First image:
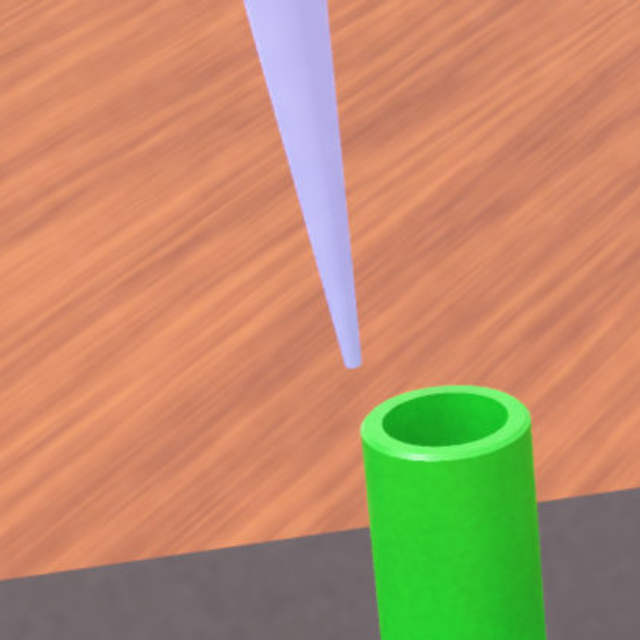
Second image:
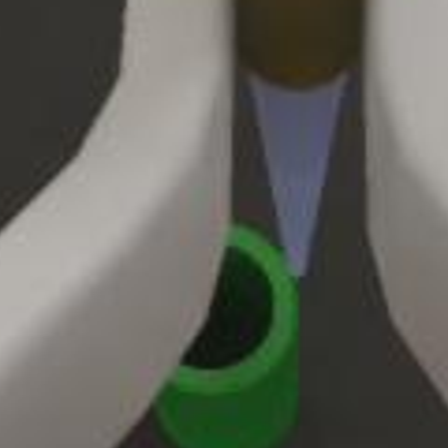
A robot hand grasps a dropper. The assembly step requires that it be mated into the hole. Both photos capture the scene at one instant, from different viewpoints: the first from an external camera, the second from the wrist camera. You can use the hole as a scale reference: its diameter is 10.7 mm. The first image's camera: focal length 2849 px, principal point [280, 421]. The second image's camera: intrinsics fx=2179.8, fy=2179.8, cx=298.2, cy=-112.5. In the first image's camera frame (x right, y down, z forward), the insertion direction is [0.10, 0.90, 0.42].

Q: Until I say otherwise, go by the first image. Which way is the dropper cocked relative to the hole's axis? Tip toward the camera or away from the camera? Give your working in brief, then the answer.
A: If it were straight, the dropper would be seen about 66° from end-on
It's seen about 57° from end-on
Its tail end leans 66 - 57 = 9° toward the camera, so its tip points away from the camera
Answer: away

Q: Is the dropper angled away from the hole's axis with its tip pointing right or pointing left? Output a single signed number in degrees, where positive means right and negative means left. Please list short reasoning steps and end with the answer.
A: Tip at [353, 363]
30 mm back along its center line: [293, 44]
If it were straight, that would be at [319, 18]
The difference has a component of 26.9 px left
At about 12.74 px/mm, that's 26.9 / 12.74 = 2.1 mm
Its tail end leans asin(2.1 / 30) = 4° that way, so its tip points right
Answer: 4

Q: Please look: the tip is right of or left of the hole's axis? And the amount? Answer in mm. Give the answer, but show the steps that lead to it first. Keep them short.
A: Tip at [353, 363], hole at [445, 419]
Gap along the axis ≈ 5.4 mm
Pushed straight in, it lands at [359, 421]
Its miss has a component of 85.8 px left
Scale that way ≈ 11.89 px/mm
Offset = 85.8 / 11.89 = 7.2 mm
Answer: left, 7.2 mm

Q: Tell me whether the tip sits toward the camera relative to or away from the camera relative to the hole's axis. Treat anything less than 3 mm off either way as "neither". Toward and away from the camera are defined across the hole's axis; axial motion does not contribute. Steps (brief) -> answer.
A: Tip at [353, 363], hole at [445, 419]
Gap along the axis ≈ 5.4 mm
Pushed straight in, it lands at [359, 421]
Its miss has a component of 5.4 px away from the camera
Scale that way ≈ 5.02 px/mm
Offset = 5.4 / 5.02 = 1.1 mm
Answer: neither

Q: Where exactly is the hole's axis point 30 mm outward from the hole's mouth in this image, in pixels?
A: [416, 78]

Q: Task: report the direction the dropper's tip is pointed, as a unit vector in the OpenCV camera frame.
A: [0.17, 0.82, 0.55]

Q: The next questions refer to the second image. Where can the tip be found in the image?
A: [296, 269]

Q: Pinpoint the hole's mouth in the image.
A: [210, 305]

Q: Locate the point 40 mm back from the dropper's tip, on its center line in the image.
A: [298, 31]

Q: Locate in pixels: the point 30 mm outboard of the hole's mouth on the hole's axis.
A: [194, 217]

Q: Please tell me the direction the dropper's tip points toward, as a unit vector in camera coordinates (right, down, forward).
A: [0.00, 0.54, 0.84]

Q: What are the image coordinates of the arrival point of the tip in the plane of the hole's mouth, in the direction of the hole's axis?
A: [296, 283]
